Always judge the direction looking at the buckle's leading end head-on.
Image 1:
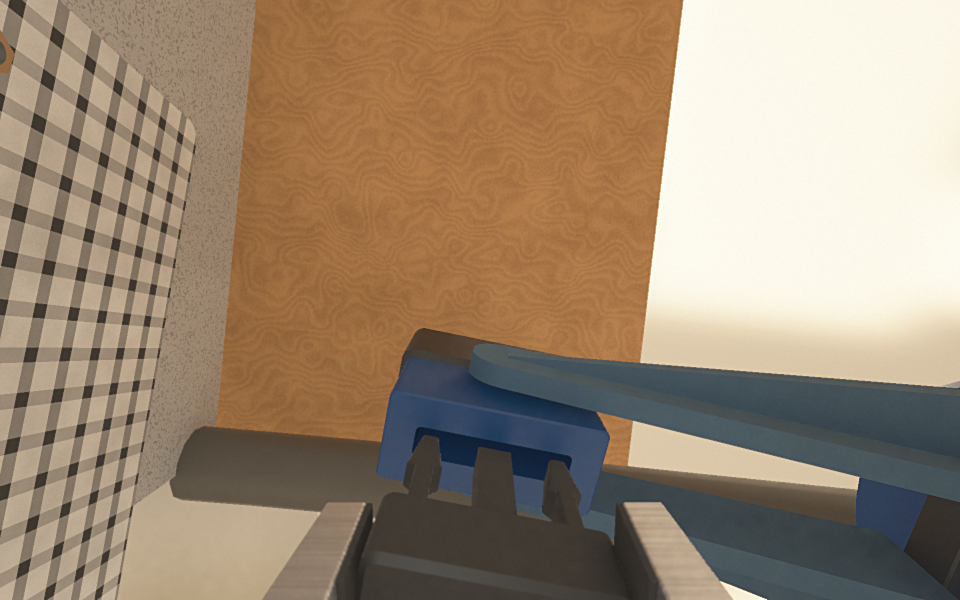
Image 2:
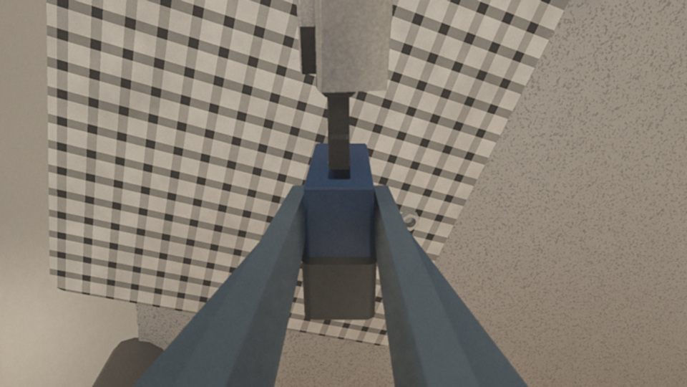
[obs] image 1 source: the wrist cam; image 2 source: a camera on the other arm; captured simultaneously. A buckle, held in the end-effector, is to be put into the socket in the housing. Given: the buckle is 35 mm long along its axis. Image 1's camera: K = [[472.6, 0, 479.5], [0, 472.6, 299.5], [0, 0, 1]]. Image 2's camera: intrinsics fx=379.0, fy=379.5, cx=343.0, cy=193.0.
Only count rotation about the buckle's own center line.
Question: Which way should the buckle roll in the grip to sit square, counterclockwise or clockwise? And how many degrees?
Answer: 12 degrees clockwise
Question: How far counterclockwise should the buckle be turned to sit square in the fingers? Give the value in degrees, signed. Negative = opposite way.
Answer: -12
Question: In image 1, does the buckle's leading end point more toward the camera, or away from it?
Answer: Away
